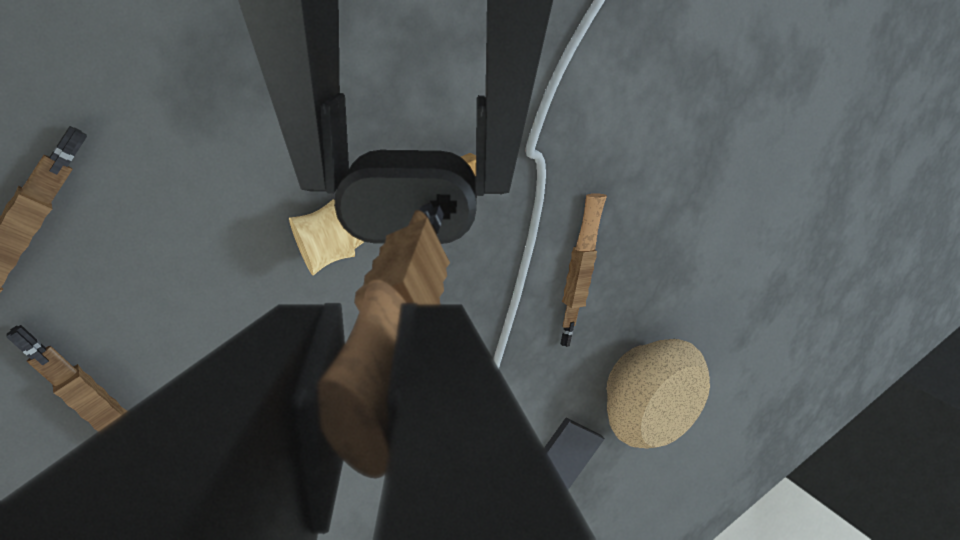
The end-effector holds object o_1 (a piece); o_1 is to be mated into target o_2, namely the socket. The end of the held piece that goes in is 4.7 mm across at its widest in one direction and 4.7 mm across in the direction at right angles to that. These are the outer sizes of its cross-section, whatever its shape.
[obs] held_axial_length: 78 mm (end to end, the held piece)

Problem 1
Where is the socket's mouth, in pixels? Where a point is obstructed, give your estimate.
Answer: (443, 206)
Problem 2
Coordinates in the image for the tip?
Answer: (431, 214)
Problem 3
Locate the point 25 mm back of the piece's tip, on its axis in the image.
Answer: (416, 253)
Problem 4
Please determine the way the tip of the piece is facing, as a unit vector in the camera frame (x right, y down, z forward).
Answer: [0.03, -0.34, 0.94]
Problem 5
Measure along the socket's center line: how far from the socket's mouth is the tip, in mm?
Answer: 0.8 mm
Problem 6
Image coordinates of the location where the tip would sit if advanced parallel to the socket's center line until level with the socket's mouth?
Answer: (431, 212)
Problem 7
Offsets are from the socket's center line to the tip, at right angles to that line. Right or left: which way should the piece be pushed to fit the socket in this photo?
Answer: It should be pushed to the right.
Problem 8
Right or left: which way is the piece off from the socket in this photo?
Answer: It's off to the left.
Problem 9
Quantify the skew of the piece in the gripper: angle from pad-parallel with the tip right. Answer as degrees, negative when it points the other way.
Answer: +4
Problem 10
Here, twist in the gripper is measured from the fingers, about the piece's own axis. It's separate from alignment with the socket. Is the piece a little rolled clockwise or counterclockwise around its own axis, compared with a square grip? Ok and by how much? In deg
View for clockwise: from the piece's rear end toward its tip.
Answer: 25 degrees counterclockwise
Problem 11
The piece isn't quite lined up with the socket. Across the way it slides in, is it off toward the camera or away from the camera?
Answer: away
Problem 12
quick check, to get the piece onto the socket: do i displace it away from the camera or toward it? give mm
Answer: toward the camera, 1.7 mm
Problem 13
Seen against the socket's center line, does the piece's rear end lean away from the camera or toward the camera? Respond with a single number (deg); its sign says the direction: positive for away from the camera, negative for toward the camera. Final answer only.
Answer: -4
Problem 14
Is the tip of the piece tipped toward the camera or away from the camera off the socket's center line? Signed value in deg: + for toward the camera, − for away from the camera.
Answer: -4
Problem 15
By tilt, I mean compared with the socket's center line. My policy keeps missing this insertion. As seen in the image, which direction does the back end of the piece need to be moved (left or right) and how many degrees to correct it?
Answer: Right, 3 degrees
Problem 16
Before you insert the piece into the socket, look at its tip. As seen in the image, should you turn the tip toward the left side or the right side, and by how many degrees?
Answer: The left side, 3 degrees
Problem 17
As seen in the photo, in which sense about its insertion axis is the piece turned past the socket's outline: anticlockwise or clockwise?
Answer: anticlockwise
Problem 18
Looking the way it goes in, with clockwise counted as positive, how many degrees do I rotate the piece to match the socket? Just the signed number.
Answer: +26
